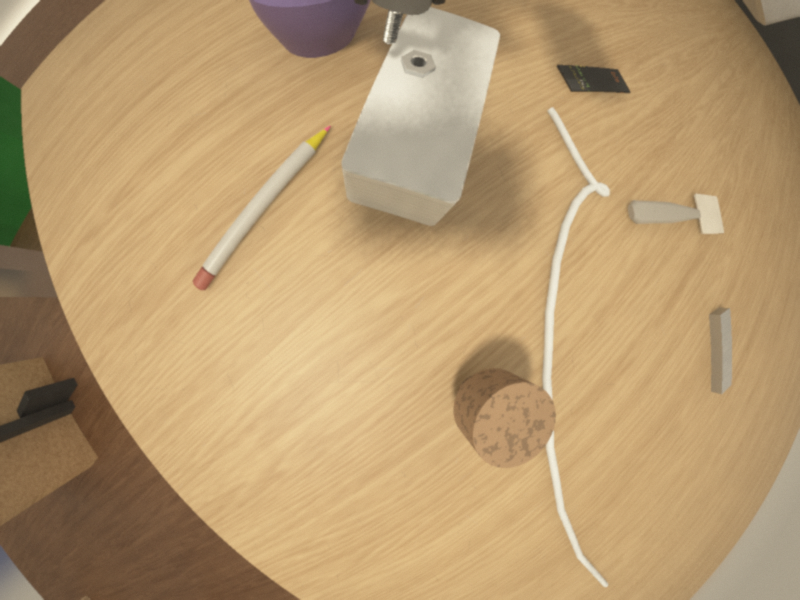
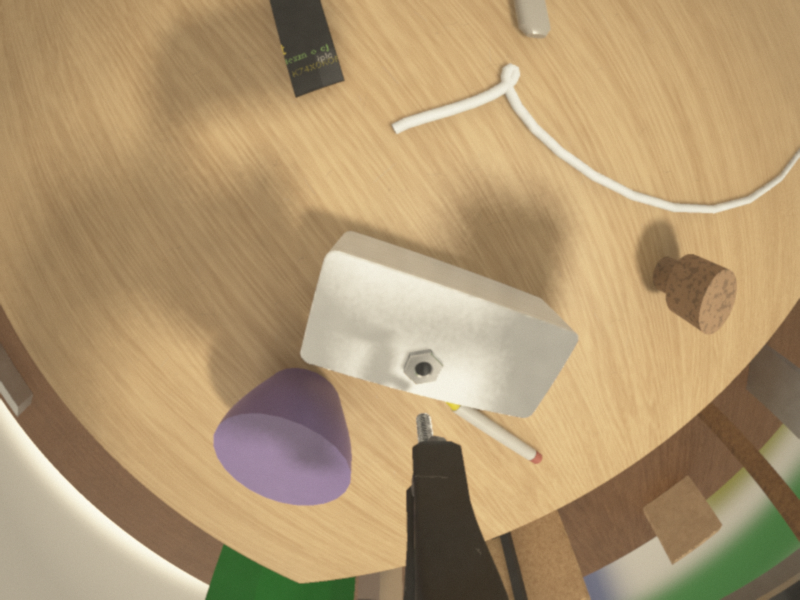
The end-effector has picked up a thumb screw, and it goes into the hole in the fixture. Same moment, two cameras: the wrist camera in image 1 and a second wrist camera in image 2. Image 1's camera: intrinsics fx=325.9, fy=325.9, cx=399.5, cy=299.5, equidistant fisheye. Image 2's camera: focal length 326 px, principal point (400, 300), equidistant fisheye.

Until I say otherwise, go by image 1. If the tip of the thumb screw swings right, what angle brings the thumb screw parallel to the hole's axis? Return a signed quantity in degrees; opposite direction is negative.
3
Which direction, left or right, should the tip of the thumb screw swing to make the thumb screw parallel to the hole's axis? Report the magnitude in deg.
Right, 3°
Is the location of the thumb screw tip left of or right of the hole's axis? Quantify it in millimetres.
Left, 12 mm
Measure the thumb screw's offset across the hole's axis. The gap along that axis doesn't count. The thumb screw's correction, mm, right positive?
12 mm
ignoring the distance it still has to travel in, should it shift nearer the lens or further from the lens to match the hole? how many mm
further from the lens, 2 mm
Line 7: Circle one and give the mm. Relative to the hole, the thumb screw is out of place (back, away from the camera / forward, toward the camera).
Forward, toward the camera, 2 mm
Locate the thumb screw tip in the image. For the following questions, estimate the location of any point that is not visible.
(389, 40)
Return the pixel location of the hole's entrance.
(418, 61)
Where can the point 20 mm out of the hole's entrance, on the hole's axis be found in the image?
(427, 26)
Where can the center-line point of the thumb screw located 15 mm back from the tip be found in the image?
(396, 11)
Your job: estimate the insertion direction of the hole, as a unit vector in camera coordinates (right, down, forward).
[-0.11, 0.00, 0.99]
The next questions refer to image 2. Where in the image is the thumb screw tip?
(423, 418)
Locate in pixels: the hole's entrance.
(423, 369)
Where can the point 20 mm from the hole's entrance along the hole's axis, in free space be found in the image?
(428, 407)
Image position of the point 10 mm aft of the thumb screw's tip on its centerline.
(425, 437)
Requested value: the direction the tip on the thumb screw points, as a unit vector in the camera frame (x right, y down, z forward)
[-0.02, -0.32, 0.95]
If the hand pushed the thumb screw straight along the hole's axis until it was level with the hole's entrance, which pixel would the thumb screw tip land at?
(420, 397)
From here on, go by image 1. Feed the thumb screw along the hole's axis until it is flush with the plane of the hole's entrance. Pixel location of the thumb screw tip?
(387, 59)
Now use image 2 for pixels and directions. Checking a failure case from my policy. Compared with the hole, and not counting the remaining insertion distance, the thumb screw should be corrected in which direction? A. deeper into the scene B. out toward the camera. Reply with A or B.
B
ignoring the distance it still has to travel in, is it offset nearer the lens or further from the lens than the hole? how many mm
further from the lens, 12 mm
